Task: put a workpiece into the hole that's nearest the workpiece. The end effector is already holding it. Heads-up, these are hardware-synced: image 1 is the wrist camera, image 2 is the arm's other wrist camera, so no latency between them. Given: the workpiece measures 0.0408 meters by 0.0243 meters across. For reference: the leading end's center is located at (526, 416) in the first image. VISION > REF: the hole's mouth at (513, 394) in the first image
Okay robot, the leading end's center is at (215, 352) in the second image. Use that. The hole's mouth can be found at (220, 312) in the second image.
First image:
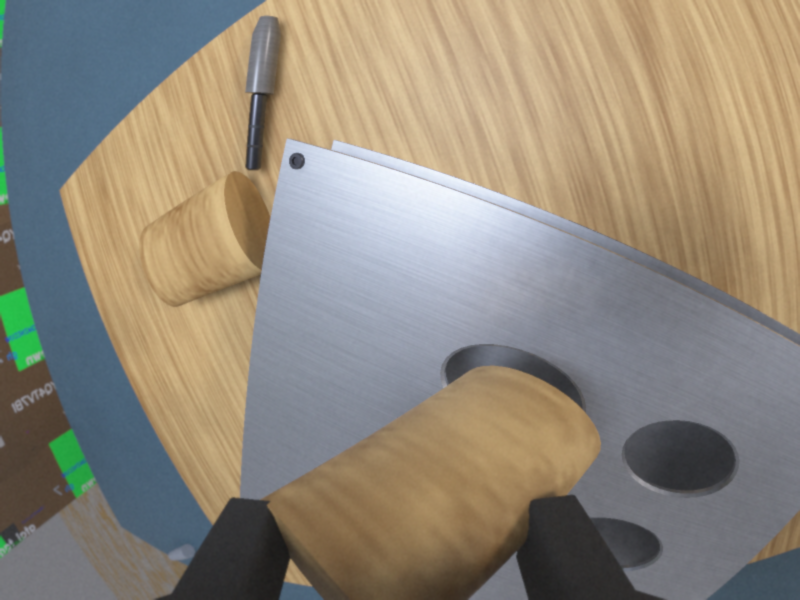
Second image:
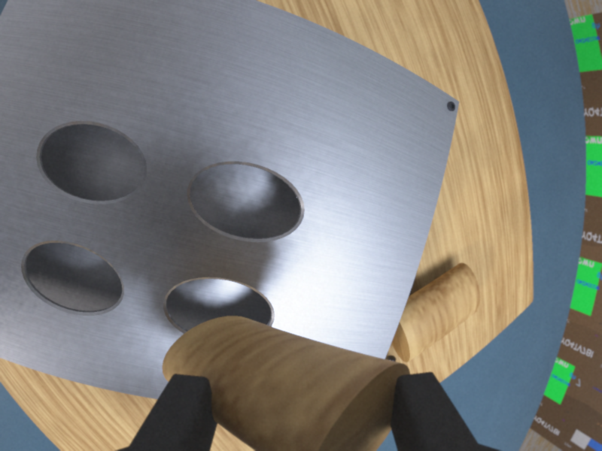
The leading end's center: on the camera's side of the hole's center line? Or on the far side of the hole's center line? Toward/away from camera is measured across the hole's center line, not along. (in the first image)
camera's side
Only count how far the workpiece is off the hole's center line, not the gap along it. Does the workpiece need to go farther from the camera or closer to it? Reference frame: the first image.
Farther from the camera, by 6.0 mm.
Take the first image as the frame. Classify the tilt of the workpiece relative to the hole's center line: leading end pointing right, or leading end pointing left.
right
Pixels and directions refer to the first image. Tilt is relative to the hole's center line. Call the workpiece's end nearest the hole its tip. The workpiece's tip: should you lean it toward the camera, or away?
away
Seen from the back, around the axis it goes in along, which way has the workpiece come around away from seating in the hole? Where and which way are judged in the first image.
Counterclockwise
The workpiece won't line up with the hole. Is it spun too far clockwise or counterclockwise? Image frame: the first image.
It's spun 18° too far counterclockwise.
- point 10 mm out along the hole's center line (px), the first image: (509, 413)
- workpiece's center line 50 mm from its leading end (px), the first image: (362, 547)
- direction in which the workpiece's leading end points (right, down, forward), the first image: [0.74, -0.33, 0.59]
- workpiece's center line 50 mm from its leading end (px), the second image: (333, 409)
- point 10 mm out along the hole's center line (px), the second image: (223, 324)
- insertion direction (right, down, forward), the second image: [-0.33, -0.17, 0.93]
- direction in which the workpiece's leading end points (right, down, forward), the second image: [-0.74, -0.01, 0.68]
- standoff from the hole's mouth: 19.2 mm
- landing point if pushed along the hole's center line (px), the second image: (210, 327)
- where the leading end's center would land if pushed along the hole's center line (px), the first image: (531, 378)
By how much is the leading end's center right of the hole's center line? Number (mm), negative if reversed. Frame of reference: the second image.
-4.8
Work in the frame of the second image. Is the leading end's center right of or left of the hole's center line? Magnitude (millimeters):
left, 4.8 mm
